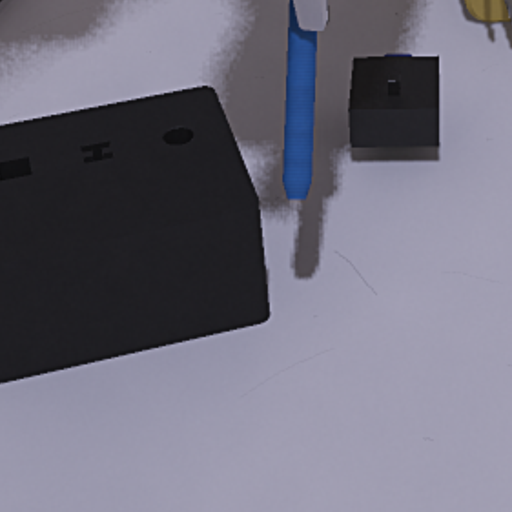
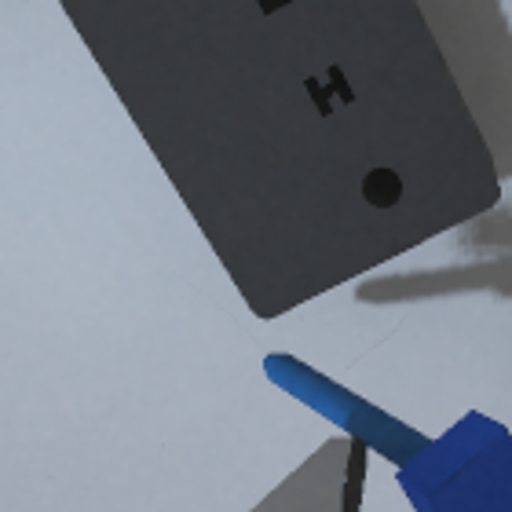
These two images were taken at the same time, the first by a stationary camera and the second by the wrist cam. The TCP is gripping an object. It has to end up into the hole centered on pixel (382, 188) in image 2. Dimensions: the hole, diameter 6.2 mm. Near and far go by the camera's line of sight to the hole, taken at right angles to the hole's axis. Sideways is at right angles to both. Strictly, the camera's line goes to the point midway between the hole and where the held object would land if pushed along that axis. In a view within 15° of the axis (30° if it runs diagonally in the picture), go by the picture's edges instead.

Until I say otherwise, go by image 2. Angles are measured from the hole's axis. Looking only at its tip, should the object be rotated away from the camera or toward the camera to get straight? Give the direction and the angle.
Toward the camera, 16.1°

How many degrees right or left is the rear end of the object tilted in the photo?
29.6° right.

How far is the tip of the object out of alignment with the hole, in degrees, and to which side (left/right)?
29.6 degrees, left

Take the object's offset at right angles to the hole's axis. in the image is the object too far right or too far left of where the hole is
too far left

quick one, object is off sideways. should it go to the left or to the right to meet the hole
to the right

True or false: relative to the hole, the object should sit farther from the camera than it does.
False

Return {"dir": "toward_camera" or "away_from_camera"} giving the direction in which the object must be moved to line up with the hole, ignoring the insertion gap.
{"dir": "toward_camera"}
